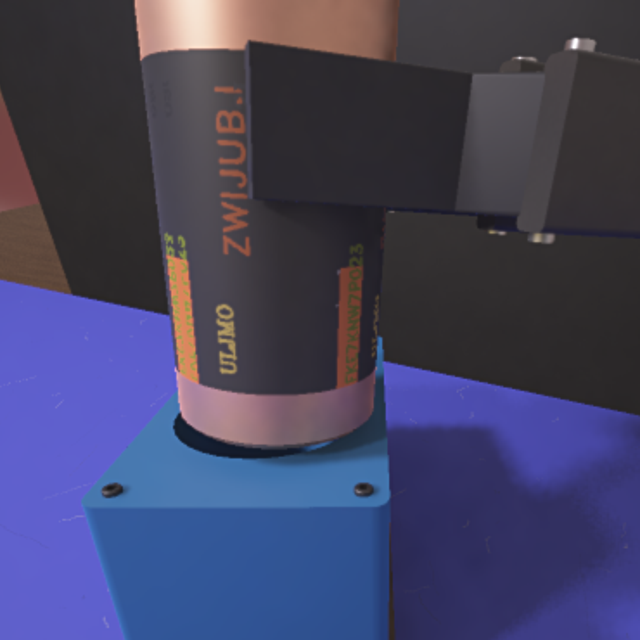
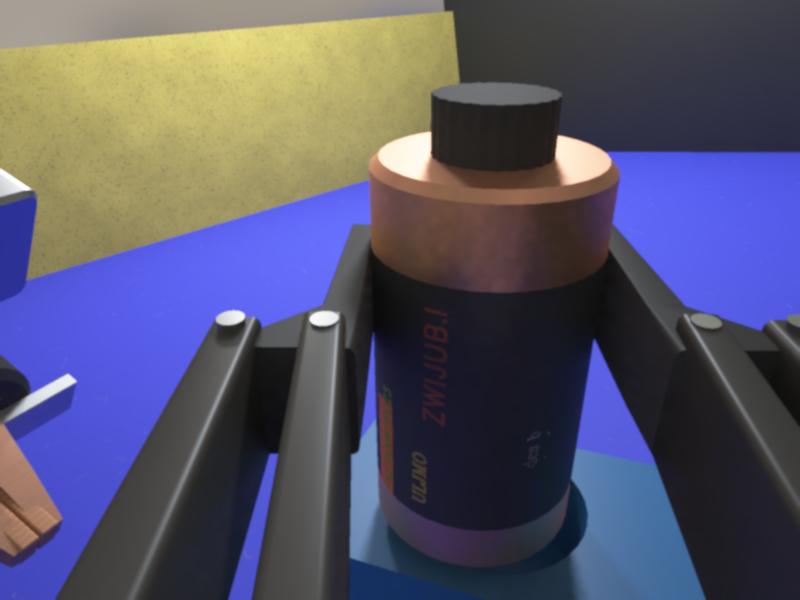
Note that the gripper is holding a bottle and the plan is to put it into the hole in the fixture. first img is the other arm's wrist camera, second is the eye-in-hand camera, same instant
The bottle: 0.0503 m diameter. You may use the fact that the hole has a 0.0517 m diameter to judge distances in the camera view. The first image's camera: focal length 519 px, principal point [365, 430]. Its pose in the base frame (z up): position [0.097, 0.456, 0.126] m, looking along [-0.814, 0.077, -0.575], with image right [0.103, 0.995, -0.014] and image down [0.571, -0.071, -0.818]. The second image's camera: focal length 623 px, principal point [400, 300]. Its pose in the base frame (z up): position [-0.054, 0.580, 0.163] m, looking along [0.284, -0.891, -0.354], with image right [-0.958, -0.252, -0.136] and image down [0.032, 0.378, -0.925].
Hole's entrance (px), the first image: [269, 412]
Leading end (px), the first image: [279, 408]
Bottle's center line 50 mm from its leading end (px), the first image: [275, 206]
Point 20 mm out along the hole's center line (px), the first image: [262, 344]
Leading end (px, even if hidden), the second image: [470, 494]
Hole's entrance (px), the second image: [491, 499]
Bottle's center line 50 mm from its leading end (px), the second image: [480, 337]
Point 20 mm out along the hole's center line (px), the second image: [495, 440]
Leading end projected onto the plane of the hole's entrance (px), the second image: [469, 504]
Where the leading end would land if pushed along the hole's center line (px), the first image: [280, 420]
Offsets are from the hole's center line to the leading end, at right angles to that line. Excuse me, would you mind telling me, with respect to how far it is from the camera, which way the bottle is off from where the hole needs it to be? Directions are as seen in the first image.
Too near the camera
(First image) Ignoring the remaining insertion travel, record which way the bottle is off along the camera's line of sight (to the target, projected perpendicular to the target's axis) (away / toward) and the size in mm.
Toward, 5.8 mm
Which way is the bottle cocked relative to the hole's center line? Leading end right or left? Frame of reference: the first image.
Left
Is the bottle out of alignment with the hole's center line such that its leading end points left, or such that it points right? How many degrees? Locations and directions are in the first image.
Left, 4°
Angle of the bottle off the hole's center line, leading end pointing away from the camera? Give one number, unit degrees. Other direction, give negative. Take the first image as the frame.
0
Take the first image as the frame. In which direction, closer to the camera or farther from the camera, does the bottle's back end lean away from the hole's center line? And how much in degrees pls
0°
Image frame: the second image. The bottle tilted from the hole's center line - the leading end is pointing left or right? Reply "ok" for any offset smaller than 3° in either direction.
ok
